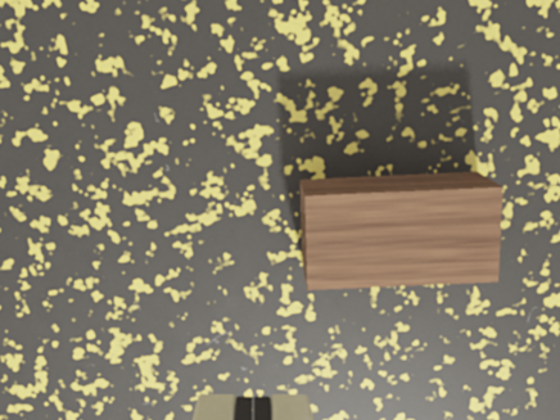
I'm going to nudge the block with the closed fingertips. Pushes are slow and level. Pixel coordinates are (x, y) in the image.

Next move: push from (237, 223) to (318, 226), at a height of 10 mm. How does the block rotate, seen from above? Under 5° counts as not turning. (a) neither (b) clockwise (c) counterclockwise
a
